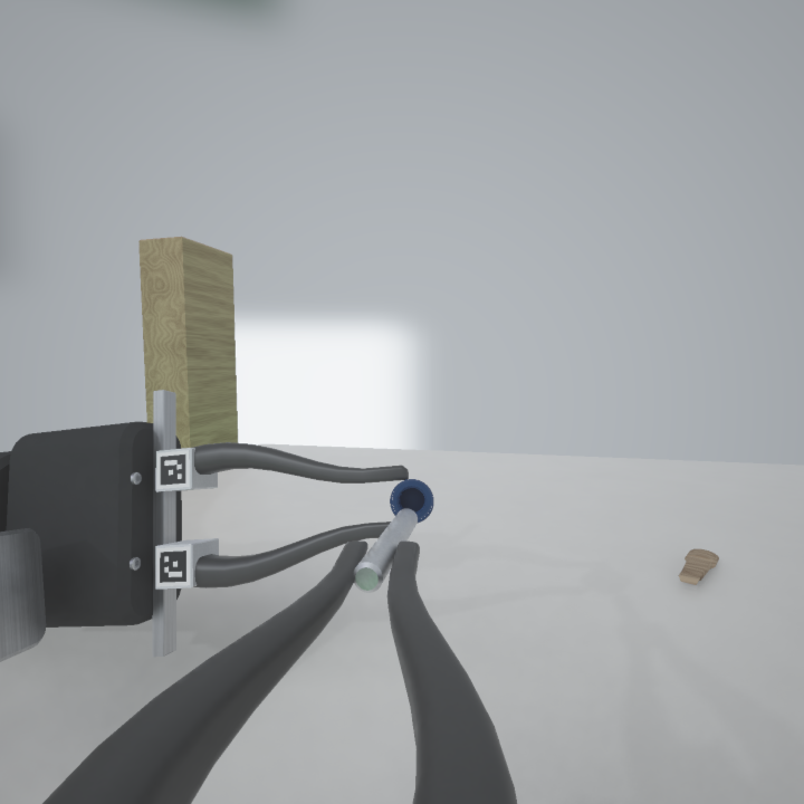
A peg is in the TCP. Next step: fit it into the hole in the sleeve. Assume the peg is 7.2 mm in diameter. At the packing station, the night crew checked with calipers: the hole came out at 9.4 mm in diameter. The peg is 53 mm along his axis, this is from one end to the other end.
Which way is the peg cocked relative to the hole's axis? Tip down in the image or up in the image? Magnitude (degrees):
up, 11 deg
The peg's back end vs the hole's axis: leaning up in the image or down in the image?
down
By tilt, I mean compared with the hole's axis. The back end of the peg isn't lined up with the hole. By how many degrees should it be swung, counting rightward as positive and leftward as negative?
+9°
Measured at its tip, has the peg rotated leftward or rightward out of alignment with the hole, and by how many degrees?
Rightward, 9°
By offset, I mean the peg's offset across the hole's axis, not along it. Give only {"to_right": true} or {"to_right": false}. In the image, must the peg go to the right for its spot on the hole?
{"to_right": true}
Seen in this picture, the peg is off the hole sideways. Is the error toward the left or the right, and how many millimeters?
Toward the left, 1 mm
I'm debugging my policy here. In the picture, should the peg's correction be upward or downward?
Upward
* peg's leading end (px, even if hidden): [407, 518]
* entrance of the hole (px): [411, 501]
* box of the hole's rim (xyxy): [398, 488, 425, 514]
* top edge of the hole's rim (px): [411, 487]
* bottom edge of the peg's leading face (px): [407, 526]
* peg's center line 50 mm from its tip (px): [370, 573]
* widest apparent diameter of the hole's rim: 27 px
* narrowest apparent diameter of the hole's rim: 26 px
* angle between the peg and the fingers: 7 deg
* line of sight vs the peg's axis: 18 deg
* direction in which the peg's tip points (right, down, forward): [0.19, -0.03, 0.98]
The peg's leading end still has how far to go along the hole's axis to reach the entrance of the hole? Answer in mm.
Can't tell exactly when looking along the axis: about 8 to 28 mm. A look from the side would help.
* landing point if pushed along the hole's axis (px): [408, 516]
